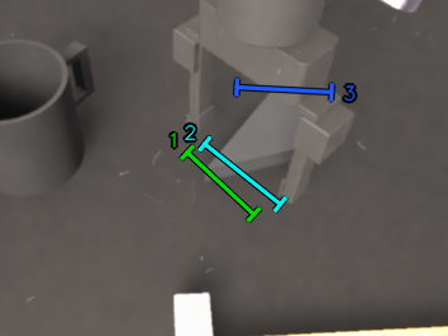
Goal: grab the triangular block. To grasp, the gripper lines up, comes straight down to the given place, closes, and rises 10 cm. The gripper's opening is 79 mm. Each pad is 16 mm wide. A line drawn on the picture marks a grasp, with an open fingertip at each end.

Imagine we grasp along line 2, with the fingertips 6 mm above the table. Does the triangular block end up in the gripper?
Yes
